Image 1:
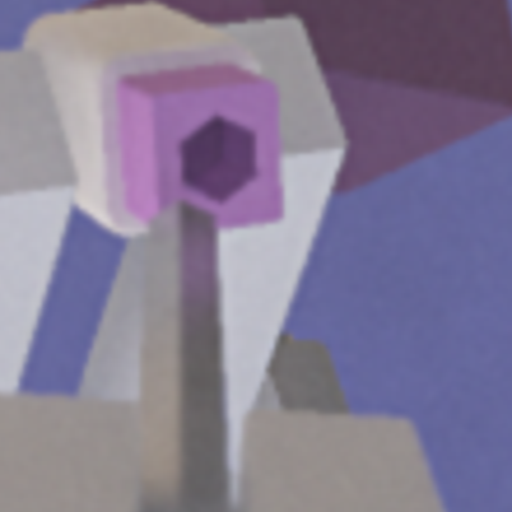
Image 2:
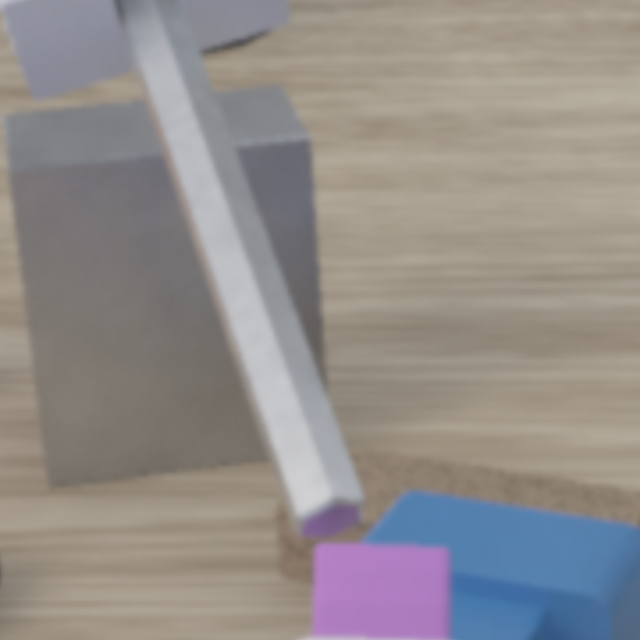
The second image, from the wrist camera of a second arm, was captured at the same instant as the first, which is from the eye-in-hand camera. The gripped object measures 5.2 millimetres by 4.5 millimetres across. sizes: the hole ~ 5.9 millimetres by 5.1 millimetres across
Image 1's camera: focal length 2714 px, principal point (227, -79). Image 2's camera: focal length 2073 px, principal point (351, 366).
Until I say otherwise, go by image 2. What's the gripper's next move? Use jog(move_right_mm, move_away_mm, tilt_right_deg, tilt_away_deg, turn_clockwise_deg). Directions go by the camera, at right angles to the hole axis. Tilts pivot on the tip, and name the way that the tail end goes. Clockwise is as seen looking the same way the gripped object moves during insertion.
jog(3.2, 4.2, 19, 2, 3)
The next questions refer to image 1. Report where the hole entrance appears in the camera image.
(218, 159)
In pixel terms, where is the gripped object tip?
(183, 236)
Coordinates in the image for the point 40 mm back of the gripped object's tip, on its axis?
(184, 478)
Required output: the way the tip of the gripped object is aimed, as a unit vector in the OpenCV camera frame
[-0.02, -0.18, 0.98]
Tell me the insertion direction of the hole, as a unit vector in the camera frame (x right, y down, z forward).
[-0.35, -0.12, 0.93]
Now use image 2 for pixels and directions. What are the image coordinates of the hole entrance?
(379, 579)
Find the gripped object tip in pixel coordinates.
(331, 521)
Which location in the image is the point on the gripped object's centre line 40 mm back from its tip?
(166, 60)
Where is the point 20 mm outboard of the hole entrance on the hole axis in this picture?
(384, 328)
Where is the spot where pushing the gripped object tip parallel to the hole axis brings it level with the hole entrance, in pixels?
(330, 547)
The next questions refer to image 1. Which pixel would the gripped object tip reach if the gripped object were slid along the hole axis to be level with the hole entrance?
(173, 229)
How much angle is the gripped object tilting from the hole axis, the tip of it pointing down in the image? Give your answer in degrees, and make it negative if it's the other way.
-3
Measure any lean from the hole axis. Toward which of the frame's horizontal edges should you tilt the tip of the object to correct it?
Toward the bottom edge
